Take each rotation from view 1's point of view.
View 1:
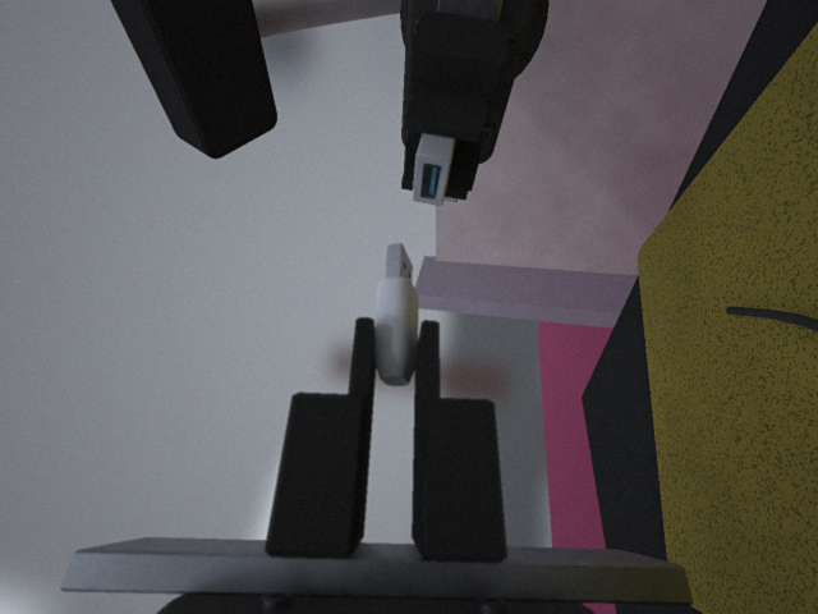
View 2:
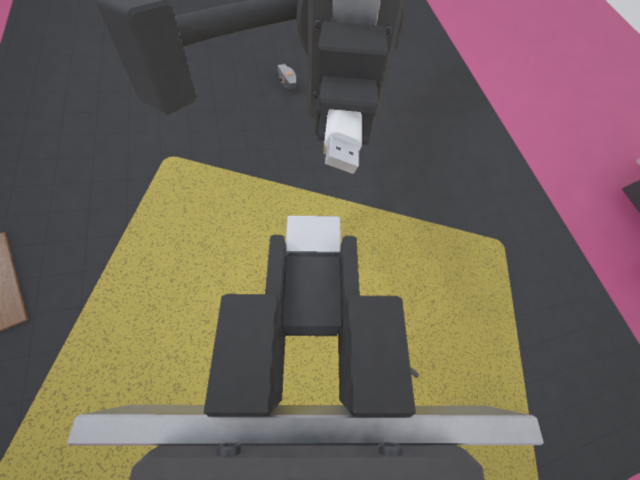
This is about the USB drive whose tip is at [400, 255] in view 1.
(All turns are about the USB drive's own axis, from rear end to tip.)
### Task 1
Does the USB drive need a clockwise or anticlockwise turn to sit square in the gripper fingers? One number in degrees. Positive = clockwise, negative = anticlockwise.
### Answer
18.3
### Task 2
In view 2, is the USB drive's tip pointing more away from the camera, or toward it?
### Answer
Toward
